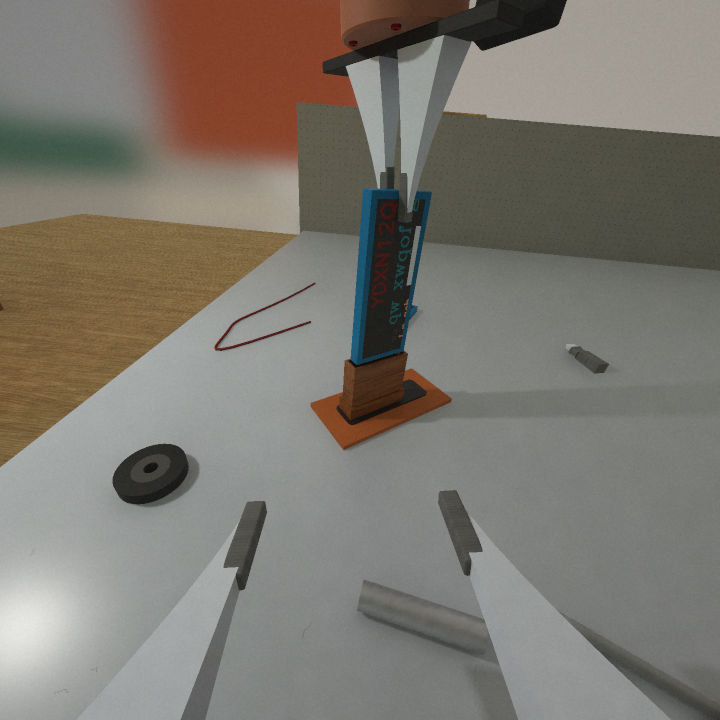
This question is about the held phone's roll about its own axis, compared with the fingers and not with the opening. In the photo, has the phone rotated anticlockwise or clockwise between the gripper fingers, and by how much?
It has rotated 6° clockwise between the fingers.
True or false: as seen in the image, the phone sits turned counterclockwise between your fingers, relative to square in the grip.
False
